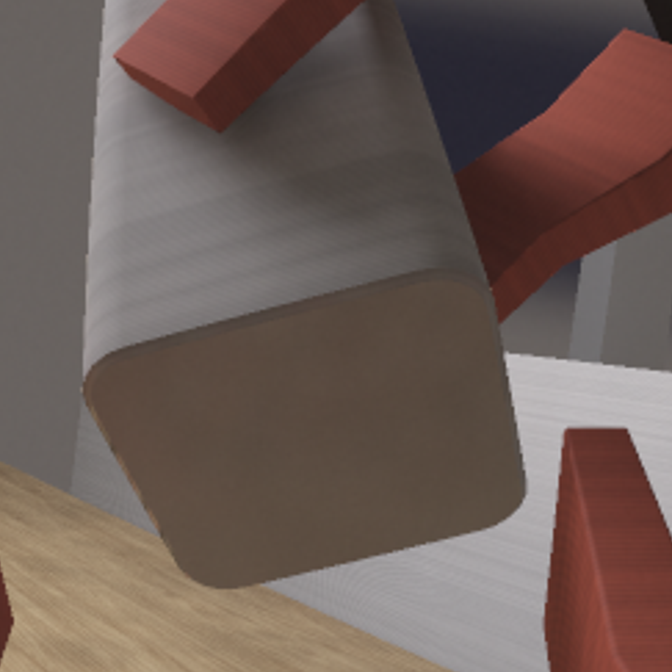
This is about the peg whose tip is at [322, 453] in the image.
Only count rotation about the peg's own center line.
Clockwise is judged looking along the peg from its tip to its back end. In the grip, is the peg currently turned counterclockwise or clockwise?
clockwise
